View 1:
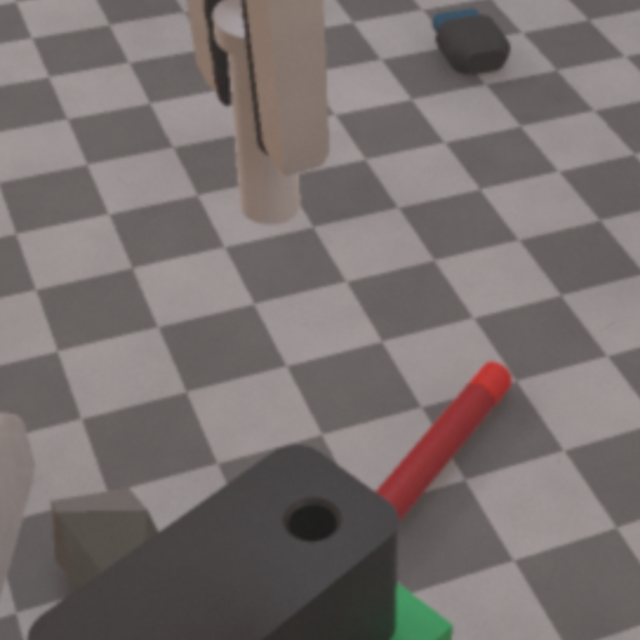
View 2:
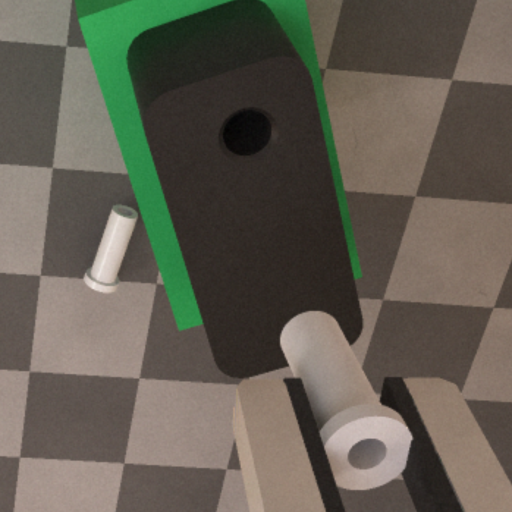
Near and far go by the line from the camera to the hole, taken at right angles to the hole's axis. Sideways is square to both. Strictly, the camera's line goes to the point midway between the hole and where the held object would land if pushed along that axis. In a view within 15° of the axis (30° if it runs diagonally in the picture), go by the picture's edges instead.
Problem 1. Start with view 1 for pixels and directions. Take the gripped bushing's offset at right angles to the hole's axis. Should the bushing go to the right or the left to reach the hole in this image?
The right
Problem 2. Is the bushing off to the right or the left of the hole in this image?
The left
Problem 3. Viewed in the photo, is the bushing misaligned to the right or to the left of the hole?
Left
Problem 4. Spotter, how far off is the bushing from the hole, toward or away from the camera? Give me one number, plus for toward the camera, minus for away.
-1.6 mm
